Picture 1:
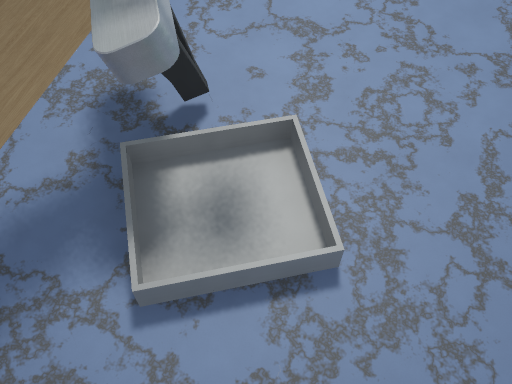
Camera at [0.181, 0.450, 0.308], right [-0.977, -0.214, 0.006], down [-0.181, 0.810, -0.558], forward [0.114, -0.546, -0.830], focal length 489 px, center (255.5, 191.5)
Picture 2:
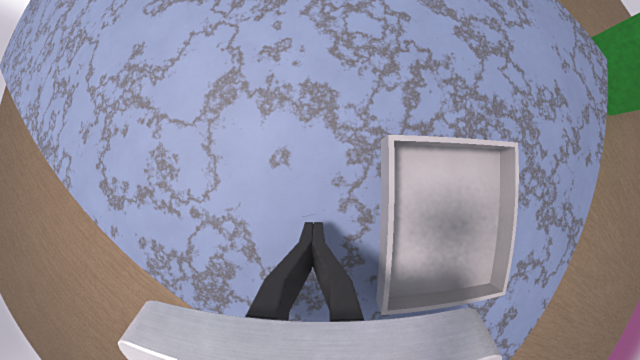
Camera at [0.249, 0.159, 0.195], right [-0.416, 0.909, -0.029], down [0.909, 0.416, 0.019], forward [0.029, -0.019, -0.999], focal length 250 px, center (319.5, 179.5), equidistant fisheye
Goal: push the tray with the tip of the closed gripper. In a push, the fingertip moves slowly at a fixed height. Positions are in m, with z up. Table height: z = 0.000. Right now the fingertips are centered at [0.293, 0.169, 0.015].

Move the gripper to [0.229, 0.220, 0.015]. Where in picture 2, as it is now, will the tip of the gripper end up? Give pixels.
[411, 185]

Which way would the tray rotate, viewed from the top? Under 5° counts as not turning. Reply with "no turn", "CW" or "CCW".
CW

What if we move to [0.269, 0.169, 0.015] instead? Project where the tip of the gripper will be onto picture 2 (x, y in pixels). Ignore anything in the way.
[327, 206]

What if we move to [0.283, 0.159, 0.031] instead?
[305, 222]
